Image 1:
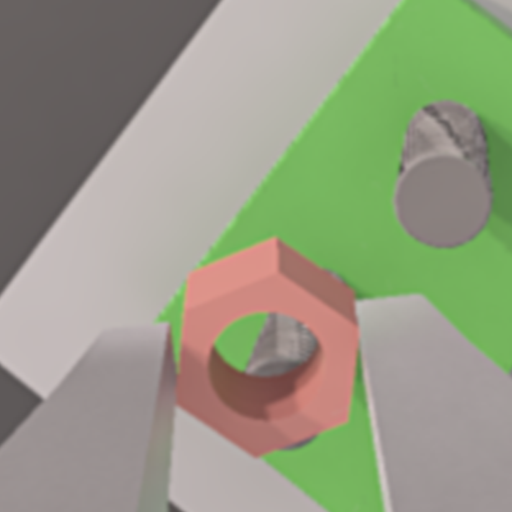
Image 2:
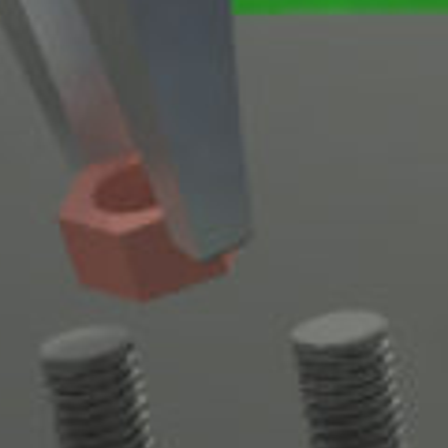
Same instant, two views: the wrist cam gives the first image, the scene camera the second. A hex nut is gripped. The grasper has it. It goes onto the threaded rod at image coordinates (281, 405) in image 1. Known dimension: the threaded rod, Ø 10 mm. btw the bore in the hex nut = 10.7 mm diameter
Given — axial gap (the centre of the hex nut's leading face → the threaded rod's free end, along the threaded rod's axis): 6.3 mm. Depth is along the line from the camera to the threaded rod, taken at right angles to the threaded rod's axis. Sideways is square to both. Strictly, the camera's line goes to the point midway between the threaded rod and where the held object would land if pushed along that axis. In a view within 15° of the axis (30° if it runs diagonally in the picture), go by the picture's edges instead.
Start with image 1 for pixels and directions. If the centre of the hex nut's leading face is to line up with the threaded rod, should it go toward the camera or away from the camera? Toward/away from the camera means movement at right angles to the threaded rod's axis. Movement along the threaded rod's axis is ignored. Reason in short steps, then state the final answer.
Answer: Image 1: leading end at (265, 325), threaded rod at (281, 405)
Image 2: leading end at (166, 256), threaded rod at (85, 342)
Let g be the gap along the axis, d the offset away from image 1's camera, and s the offset to the right in image 1
s ≈ -4.3 mm
In image 1 it looks -6.5 mm out along the axis: 0.36 g + 0.93 d + 0.04 s = -6.5
In image 2 it looks 7.0 mm out along the axis: 0.94 g + 0.04 d - 0.33 s = 7.0
Solving: g = 6.3 mm, d = -9.3 mm
Answer: Away

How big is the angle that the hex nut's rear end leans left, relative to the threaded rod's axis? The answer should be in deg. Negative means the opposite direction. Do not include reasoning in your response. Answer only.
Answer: -11

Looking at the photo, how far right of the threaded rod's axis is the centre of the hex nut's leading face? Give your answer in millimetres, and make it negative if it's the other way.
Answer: -4.3
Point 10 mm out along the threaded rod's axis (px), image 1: (268, 443)
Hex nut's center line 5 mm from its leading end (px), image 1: (266, 348)
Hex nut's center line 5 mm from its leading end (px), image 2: (152, 215)
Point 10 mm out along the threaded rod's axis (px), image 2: (66, 250)
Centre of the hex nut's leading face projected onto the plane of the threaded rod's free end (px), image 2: (177, 313)
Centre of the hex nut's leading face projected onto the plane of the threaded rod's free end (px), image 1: (273, 306)

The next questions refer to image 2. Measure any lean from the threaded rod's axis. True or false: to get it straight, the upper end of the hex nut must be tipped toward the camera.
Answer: False

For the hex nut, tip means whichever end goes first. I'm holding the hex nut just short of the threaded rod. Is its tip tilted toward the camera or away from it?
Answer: Away from the camera.
